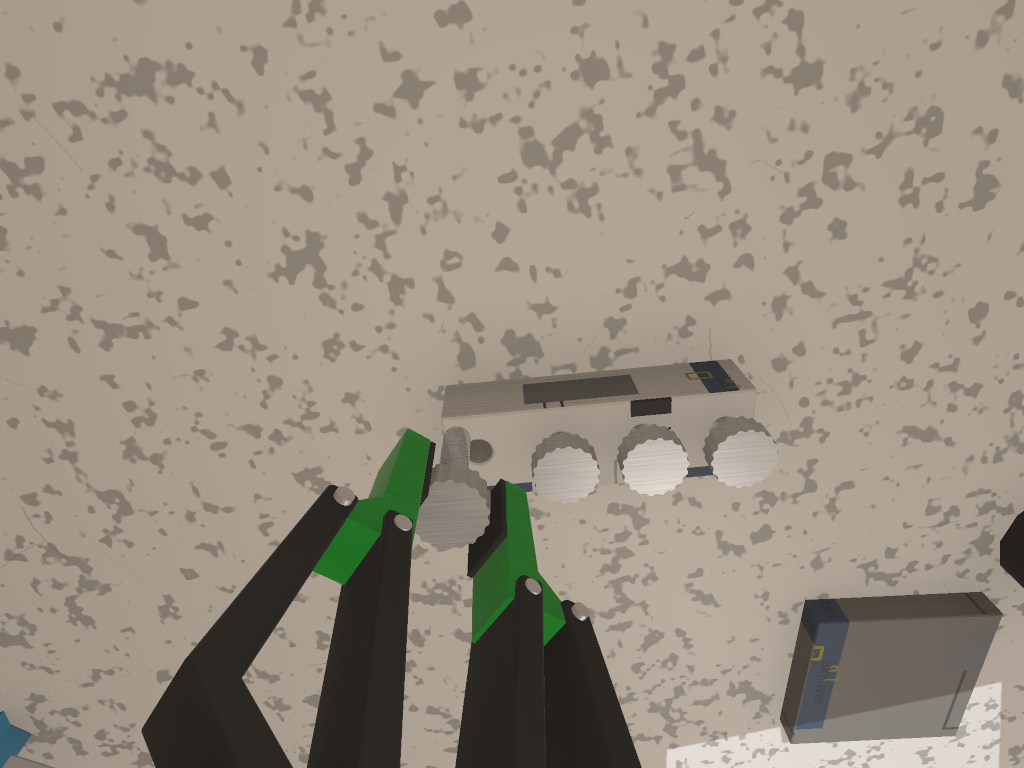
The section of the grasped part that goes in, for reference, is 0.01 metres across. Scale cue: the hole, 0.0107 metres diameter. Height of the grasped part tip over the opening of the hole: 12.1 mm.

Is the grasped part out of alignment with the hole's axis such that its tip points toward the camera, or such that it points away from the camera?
away

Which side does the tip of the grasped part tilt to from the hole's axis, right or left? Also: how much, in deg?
0 degrees

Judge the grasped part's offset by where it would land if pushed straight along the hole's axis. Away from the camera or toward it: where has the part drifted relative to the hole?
Toward it

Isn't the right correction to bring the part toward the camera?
No
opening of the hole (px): (478, 452)
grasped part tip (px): (457, 438)
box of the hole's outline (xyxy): [464, 440, 492, 464]
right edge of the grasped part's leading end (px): (470, 438)
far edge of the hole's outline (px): (477, 464)
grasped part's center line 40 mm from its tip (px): (450, 500)
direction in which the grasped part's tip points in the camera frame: [-0.03, -0.39, 0.92]
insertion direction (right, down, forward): [-0.03, -0.43, 0.90]
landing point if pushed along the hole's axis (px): (458, 421)
